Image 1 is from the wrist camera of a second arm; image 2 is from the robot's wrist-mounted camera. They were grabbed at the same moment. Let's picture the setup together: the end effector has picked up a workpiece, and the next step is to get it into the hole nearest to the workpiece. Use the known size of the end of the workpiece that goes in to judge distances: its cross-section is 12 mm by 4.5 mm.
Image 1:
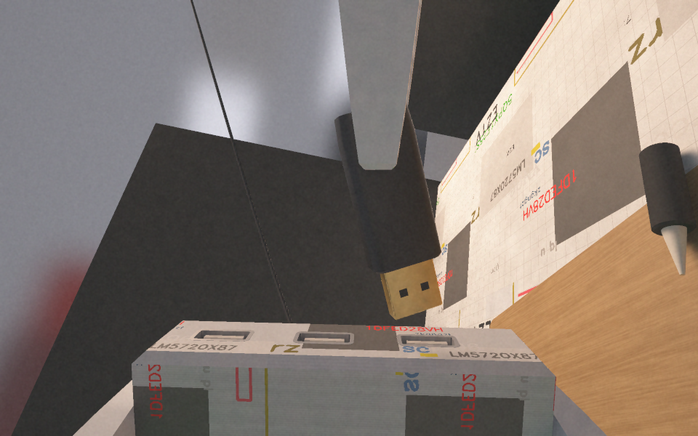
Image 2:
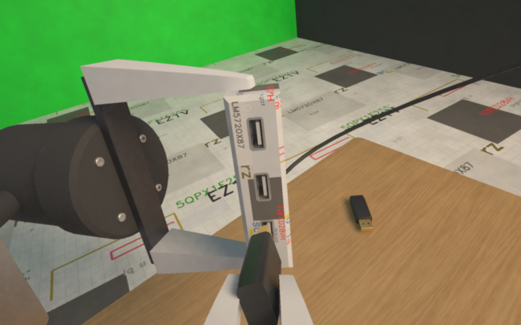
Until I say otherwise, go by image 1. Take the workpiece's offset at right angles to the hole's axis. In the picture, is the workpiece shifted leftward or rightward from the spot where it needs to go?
It's shifted leftward.
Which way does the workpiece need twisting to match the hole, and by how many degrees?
Clockwise, 15°
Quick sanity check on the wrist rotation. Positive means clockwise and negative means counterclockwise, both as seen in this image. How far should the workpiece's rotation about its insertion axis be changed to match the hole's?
15°
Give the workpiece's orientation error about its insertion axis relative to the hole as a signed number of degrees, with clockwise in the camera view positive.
-15°
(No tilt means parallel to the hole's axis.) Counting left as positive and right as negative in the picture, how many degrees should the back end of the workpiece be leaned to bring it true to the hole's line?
-14°
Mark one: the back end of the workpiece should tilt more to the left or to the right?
right
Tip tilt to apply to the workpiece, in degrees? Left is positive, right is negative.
+14°
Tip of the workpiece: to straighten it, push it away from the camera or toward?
Toward
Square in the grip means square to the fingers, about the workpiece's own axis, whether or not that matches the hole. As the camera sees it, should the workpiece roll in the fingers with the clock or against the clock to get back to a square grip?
with the clock
